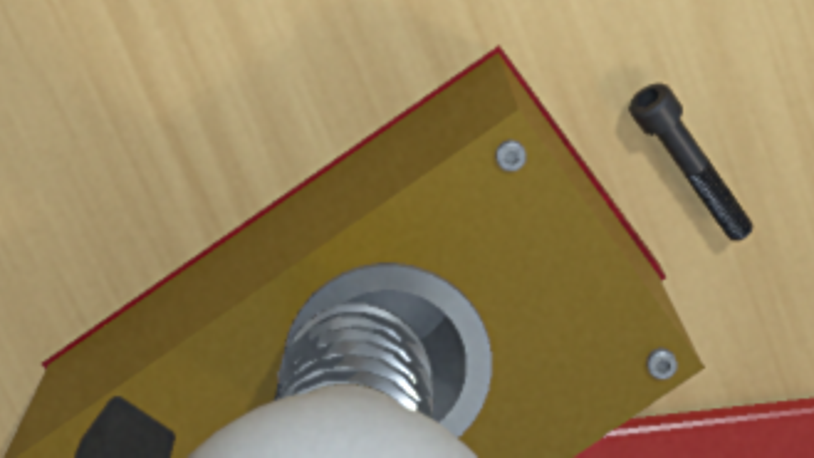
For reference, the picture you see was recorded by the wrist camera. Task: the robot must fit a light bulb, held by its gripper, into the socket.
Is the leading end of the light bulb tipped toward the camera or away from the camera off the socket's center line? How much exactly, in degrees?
Away, 5°

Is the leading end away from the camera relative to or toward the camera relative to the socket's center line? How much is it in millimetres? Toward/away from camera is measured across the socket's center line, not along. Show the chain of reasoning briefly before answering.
Leading end at (357, 375), socket at (387, 366)
Gap along the axis ≈ 2.5 mm
Pushed straight in, it lands at (357, 366)
Its miss has a component of 0.4 px toward the camera
Scale that way ≈ 5.61 px/mm
Offset = 0.4 / 5.61 = 0.1 mm
So: Toward, 0.1 mm
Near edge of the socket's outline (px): (387, 290)
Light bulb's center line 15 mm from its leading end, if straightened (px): (355, 437)
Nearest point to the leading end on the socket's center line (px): (387, 375)
